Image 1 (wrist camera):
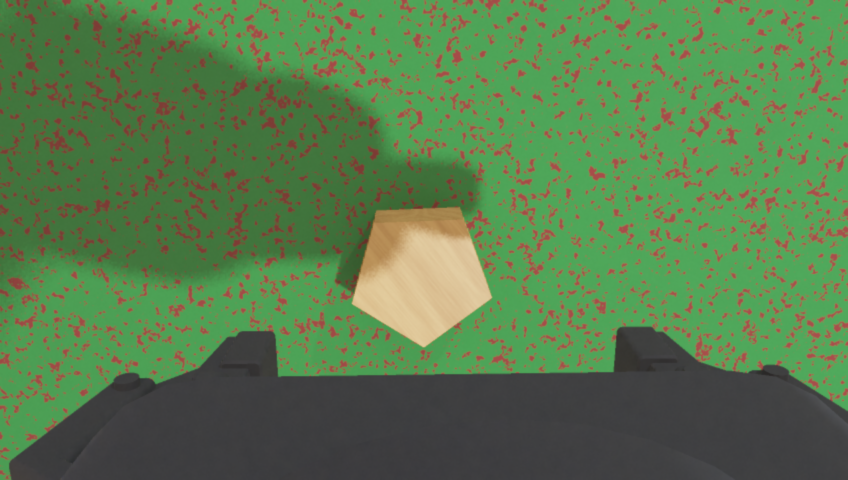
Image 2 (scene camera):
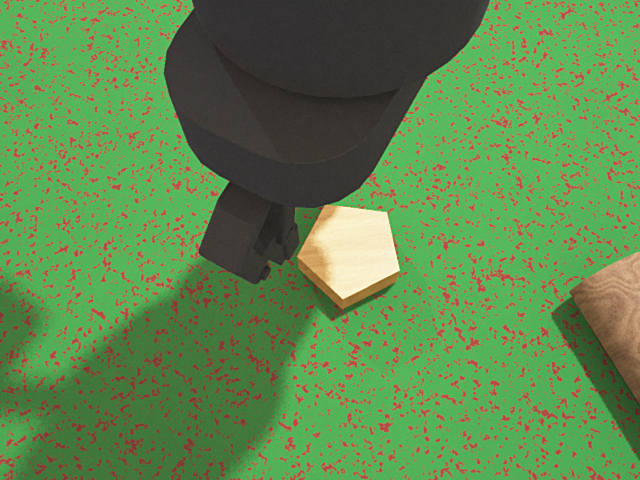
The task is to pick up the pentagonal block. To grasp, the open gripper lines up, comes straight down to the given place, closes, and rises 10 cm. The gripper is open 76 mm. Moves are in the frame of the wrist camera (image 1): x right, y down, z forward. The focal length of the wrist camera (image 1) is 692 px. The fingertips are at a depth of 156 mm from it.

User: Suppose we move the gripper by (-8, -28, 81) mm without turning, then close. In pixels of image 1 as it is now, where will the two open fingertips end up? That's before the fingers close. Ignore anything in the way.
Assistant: (305, 233) and (527, 231)

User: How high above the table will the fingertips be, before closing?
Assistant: 10 mm

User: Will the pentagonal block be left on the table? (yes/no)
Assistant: no
